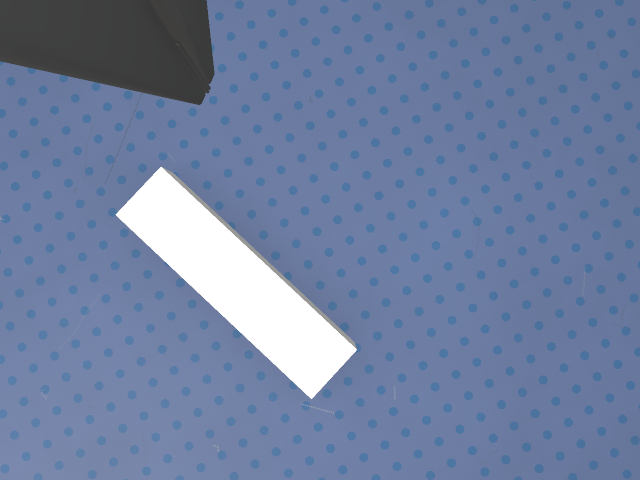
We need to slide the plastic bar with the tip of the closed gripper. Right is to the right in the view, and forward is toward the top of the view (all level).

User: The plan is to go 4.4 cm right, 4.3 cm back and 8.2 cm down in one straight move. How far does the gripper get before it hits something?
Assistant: All the way
